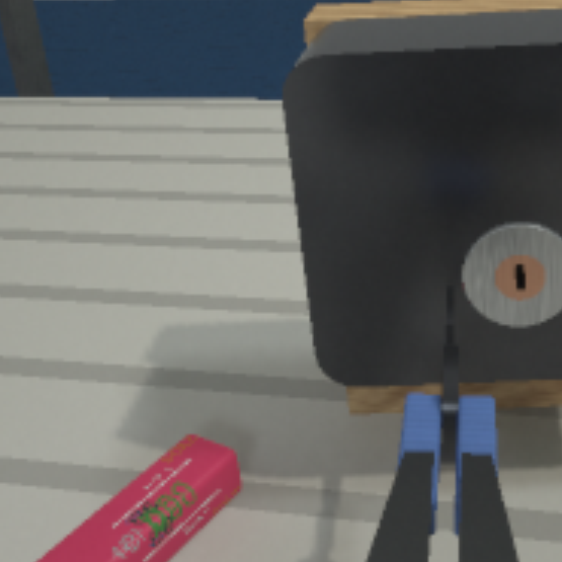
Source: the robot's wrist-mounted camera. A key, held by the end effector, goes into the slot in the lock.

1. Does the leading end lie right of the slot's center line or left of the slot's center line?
left
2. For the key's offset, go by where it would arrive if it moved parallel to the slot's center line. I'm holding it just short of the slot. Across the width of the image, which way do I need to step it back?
To the right.
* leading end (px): (450, 288)
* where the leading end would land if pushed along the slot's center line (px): (450, 285)
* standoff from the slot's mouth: 1.3 mm
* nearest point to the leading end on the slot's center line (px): (520, 280)
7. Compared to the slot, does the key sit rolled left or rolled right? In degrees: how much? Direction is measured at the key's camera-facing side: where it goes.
Unclear from this view: probably between 18° left and 12° right. I'd look again from closer, or from another side.
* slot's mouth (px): (520, 277)
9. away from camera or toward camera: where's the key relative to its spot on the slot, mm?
away from camera, 1.6 mm
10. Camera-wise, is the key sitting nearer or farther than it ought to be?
farther
